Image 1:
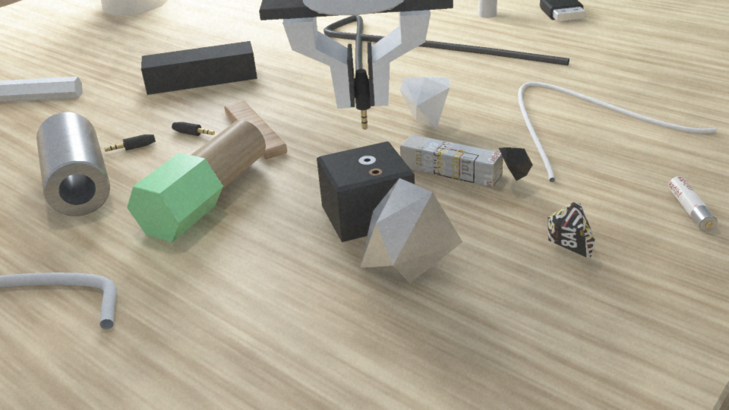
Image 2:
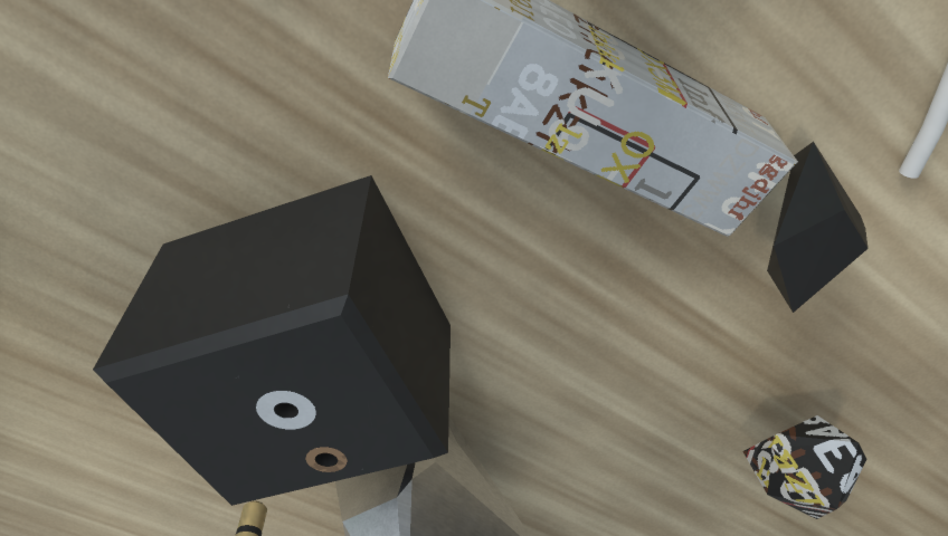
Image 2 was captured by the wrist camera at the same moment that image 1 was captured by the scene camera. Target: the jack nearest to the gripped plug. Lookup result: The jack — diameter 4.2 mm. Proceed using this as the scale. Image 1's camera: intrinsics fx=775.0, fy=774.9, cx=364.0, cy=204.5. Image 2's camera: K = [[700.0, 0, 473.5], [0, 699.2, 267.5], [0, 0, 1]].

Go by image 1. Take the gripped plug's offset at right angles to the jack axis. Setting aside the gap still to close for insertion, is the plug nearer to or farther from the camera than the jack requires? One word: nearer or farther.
farther
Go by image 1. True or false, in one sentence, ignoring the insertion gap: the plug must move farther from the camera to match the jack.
False, it must not move farther from the camera.
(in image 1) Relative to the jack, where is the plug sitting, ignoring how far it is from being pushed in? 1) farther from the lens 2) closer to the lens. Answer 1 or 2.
1
